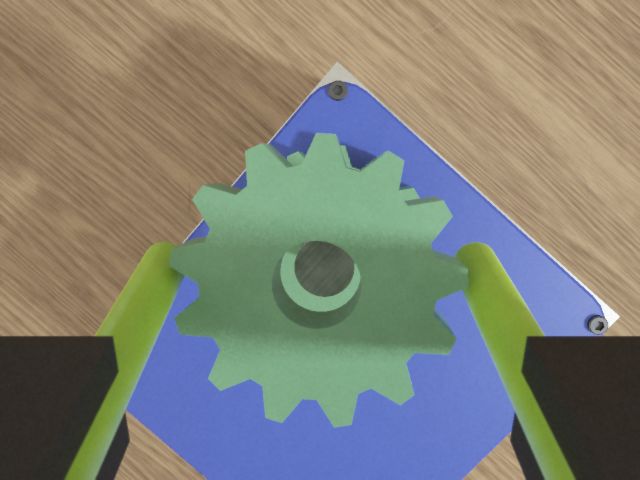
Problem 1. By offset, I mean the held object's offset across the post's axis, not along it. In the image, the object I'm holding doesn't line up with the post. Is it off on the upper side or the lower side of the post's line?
upper
